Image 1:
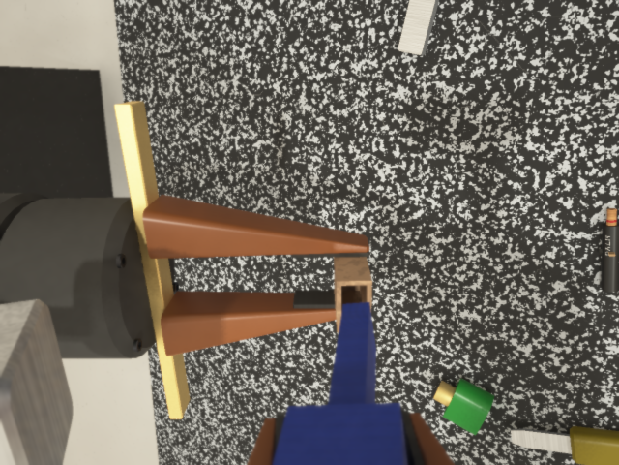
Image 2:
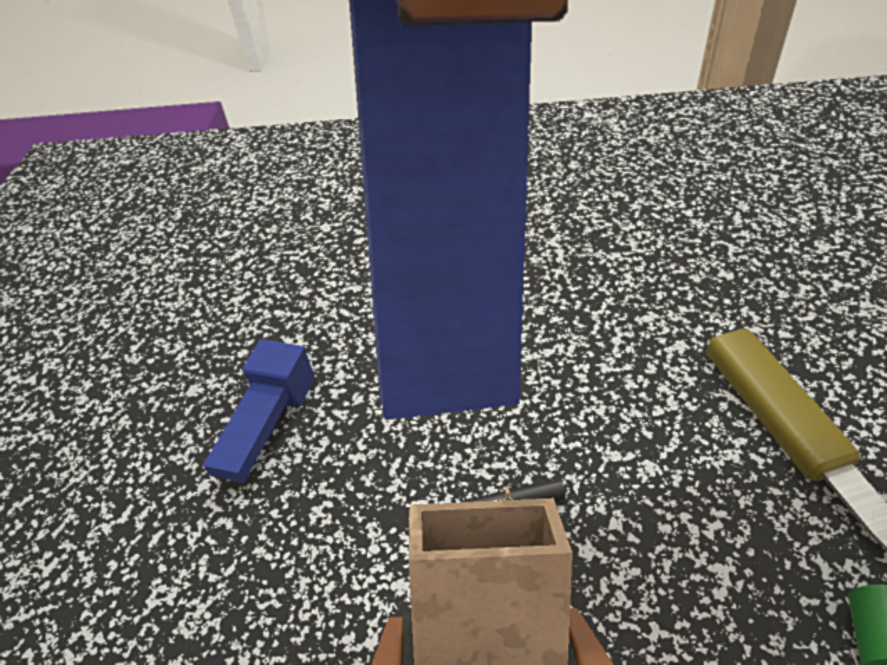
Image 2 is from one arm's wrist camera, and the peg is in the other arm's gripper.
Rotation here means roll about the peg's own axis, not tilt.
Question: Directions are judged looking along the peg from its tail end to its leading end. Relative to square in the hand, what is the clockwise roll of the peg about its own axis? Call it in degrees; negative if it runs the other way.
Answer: -8
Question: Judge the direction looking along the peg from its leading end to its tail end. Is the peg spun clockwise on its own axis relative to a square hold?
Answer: yes
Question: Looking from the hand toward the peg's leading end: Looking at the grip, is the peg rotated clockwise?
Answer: no
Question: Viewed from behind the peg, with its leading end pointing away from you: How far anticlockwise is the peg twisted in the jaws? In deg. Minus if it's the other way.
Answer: 8
